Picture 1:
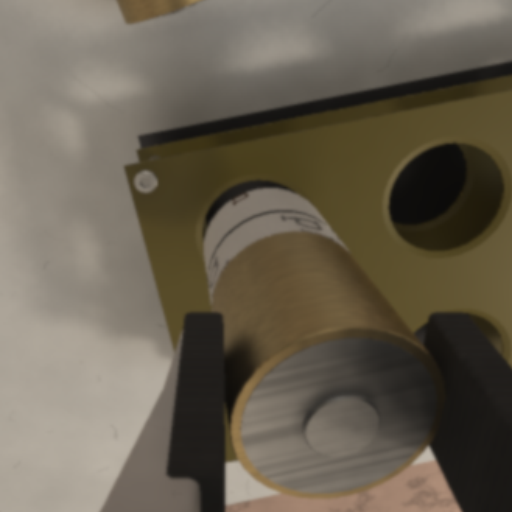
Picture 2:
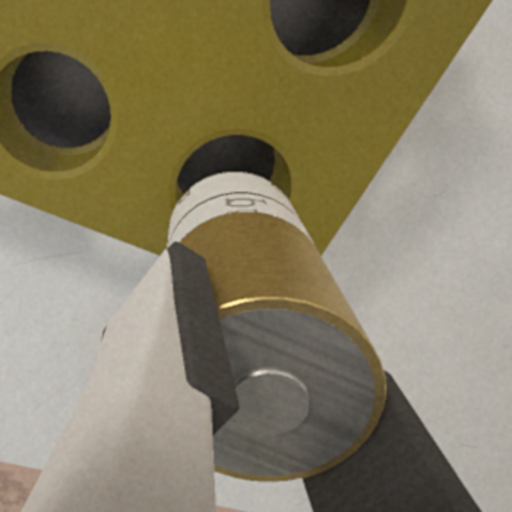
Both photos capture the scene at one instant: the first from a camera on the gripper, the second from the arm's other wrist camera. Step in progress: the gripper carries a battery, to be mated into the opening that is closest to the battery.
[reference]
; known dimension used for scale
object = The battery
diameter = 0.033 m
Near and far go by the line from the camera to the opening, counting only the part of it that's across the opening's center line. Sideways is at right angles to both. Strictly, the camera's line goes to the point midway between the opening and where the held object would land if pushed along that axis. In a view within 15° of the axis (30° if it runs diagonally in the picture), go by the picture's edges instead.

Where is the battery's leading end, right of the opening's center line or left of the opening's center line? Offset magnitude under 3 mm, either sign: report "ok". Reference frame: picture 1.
ok
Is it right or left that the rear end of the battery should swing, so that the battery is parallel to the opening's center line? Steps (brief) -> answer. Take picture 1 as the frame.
Leading end at [265, 246]
50 mm back along its center line: [318, 372]
If it were straight, that would be at [292, 365]
The difference has a component of 24.7 px right
At about 5.95 px/mm, that's 24.7 / 5.95 = 4.2 mm
Its rear end leans asin(4.2 / 50) = 5° that way, so its leading end points left
So: Left
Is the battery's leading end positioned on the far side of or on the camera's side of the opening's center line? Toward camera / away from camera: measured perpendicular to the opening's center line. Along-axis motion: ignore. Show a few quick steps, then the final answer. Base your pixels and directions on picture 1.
Picture 1: leading end at [265, 246], opening at [258, 234]
Picture 2: leading end at [232, 232], opening at [233, 191]
Let g be the gap along the axis, d the offset away from picture 1's camera, and s the offset to the right in picture 1
s ≈ 1.3 mm
In picture 1 it looks 3.5 mm out along the axis: 0.38 g + 0.92 d - 0.01 s = 3.5
In picture 2 it looks 10.0 mm out along the axis: 0.41 g - 0.66 d - 0.63 s = 10.0
Solving: g = 19.5 mm, d = -4.3 mm
So: Camera's side
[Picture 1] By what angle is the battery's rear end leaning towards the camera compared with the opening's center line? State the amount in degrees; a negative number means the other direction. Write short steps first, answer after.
If it were straight, the battery would be seen about 24° from end-on
It's seen about 27° from end-on
Its rear end leans 27 - 24 = 3° away from the camera, so its leading end points towards the camera
So: -3
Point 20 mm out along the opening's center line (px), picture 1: [263, 262]
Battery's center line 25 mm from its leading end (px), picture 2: [242, 278]
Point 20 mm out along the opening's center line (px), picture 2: [244, 222]
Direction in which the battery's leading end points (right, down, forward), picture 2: [0.08, -0.34, 0.94]
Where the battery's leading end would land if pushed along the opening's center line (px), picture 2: [223, 202]
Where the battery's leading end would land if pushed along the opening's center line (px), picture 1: [259, 221]
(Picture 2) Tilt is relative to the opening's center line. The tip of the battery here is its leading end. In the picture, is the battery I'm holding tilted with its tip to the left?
No
